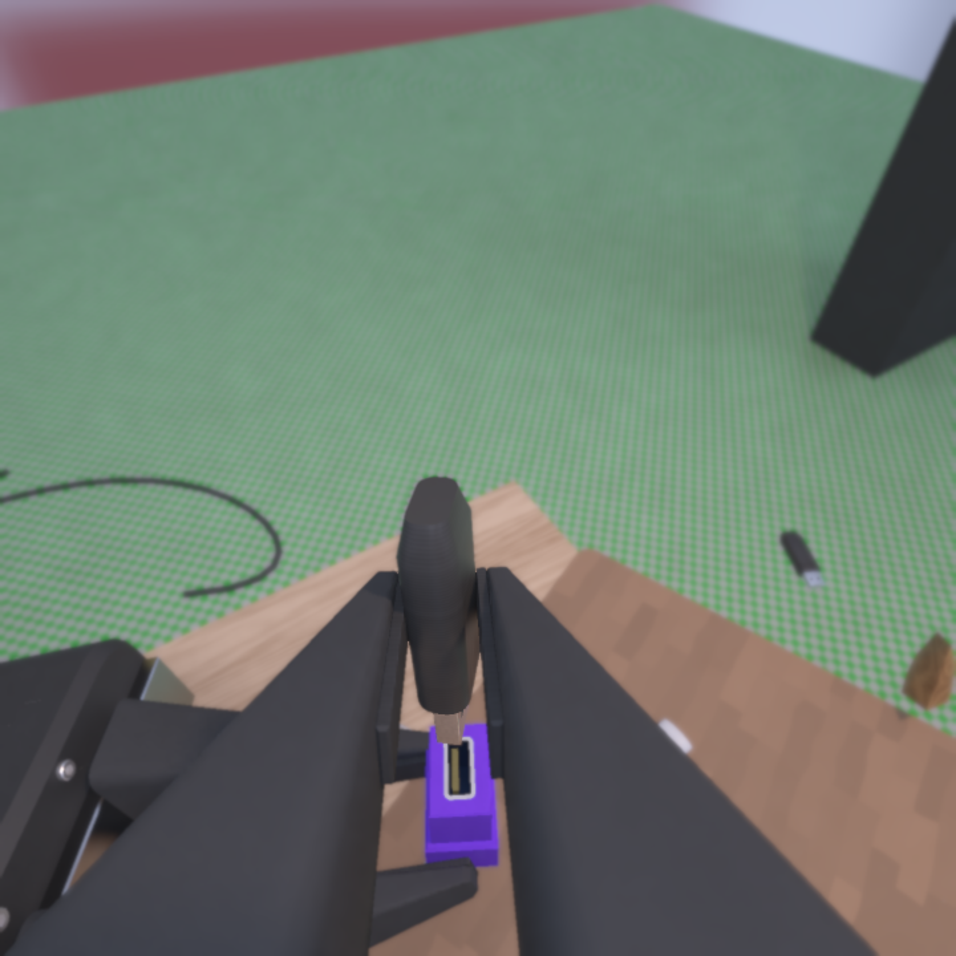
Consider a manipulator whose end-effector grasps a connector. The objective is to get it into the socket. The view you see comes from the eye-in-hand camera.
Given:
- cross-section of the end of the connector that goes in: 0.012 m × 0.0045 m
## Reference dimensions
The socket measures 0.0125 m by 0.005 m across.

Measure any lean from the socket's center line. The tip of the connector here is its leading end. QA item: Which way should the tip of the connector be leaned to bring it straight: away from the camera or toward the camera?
The tip should be leaned 5° away from the camera.
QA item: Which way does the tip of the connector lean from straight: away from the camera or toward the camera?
The tip leans 5° toward the camera.
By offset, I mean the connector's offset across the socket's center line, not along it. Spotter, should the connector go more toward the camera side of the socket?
No
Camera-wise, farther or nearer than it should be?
Nearer
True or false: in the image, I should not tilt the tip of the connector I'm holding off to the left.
False
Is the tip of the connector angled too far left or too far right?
Too far right
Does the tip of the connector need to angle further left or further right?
Further left
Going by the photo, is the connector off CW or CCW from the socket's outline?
It's off 11° CW.
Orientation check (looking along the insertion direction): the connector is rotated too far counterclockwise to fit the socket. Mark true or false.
False
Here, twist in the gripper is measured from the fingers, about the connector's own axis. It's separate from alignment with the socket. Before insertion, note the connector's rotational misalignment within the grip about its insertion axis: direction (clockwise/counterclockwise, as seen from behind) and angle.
Clockwise, 12°
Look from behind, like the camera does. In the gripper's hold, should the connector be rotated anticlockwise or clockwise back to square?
It should be rotated anticlockwise by 12 degrees.
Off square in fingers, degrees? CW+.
+12°
